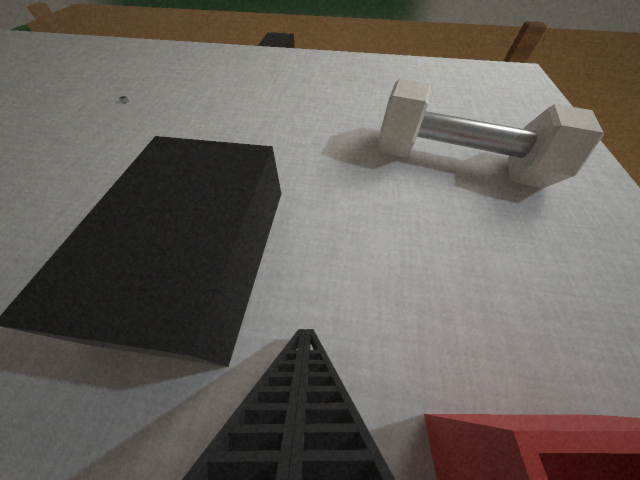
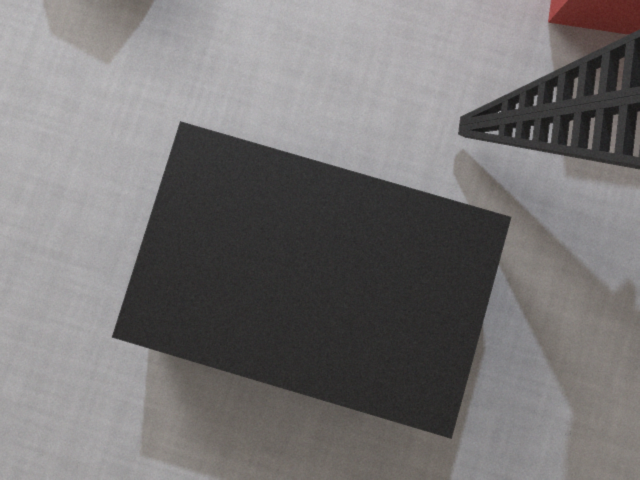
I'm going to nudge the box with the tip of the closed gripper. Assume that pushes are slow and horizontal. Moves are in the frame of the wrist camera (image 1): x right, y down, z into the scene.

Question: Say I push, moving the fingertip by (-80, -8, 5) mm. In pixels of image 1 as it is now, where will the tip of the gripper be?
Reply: (181, 317)

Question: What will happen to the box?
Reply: It slides, and turns clockwise by about 20° (seen from above).
